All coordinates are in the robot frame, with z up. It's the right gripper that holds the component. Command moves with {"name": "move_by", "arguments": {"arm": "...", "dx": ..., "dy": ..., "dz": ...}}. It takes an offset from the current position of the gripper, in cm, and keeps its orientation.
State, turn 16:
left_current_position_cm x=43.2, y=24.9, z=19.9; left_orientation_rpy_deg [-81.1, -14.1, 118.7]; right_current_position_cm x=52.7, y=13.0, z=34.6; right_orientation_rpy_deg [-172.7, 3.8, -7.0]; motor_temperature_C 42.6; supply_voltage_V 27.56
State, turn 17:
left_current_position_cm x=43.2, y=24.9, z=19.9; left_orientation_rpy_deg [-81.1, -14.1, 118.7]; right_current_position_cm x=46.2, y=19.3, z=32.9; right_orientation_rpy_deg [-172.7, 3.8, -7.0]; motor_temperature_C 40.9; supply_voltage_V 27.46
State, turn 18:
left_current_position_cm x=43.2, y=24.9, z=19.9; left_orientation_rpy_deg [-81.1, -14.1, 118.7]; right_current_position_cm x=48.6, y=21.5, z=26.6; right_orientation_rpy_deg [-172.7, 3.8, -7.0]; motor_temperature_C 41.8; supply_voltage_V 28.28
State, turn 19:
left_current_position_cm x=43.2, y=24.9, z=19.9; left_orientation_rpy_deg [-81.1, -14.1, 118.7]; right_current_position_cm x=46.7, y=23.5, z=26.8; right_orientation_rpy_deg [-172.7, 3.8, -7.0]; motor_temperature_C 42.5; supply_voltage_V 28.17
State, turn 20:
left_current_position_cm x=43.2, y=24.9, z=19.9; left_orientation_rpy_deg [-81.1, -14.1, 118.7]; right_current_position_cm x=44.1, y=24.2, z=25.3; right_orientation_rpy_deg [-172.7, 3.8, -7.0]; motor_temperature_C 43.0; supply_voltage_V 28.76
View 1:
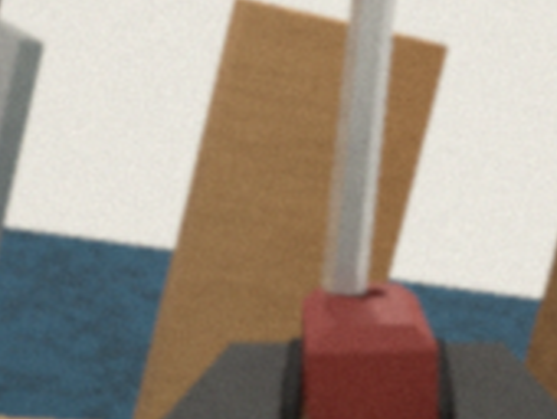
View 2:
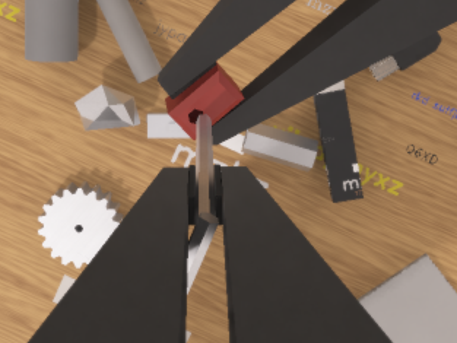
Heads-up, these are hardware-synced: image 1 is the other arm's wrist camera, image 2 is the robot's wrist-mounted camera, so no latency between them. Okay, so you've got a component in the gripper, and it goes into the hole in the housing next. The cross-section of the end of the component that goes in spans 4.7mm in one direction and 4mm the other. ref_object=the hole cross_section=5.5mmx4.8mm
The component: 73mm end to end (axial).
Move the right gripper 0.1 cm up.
{"name": "move_by", "arguments": {"arm": "right", "dx": 0.0, "dy": 0.0, "dz": 0.1}}
